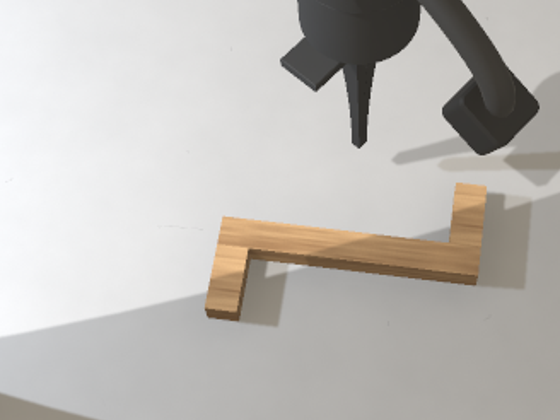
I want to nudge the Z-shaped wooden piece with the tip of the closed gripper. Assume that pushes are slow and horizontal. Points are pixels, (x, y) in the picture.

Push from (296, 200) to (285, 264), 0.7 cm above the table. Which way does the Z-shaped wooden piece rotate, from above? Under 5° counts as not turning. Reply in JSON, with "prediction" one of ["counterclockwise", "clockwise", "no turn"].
{"prediction": "counterclockwise"}
